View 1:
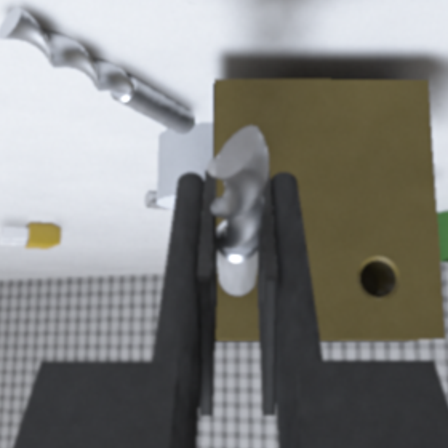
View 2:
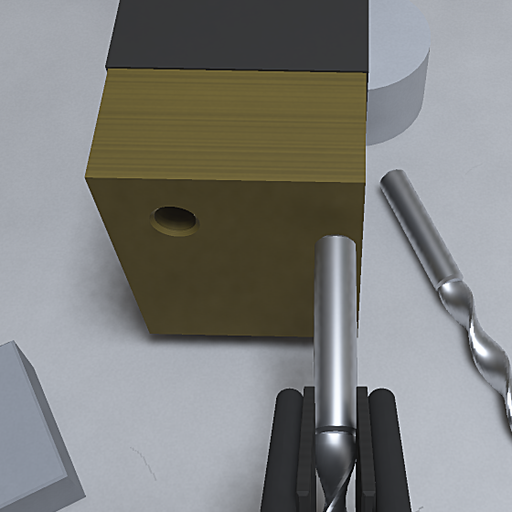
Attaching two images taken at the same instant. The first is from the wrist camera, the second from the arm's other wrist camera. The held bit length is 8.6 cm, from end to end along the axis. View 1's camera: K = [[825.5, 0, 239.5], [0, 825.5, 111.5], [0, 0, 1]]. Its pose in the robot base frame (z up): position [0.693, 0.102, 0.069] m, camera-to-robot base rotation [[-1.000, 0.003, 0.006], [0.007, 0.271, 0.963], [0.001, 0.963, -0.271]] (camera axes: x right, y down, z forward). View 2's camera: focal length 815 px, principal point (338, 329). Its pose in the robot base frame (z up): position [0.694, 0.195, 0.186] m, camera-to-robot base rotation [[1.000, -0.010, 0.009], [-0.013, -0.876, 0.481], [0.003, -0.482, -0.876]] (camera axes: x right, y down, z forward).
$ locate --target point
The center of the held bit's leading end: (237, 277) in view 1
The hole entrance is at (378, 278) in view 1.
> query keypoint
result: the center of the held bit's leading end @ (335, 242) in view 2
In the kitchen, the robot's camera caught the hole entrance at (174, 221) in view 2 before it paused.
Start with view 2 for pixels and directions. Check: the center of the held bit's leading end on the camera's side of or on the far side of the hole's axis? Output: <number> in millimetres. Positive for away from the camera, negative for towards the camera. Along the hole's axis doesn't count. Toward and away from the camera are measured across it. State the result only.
-4

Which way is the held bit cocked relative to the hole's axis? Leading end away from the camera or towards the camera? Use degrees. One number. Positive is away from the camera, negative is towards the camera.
-5.4

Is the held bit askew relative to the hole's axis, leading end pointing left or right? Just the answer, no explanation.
Left

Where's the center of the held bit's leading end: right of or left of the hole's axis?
Right

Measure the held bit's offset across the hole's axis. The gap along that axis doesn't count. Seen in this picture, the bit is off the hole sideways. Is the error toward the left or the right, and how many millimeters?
Toward the right, 32 mm

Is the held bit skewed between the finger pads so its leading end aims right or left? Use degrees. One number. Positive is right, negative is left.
0.0
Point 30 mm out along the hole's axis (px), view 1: (408, 266)
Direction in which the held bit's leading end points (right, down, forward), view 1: [0.00, 0.36, 0.93]
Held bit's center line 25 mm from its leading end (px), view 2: (335, 362)
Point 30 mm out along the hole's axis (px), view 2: (155, 357)
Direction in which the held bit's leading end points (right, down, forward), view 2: [0.00, -0.92, 0.39]
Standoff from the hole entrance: 4 mm
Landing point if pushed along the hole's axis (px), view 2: (335, 224)
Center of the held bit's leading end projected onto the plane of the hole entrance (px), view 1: (237, 278)

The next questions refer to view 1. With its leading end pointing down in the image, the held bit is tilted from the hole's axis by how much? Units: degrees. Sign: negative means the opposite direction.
5.7
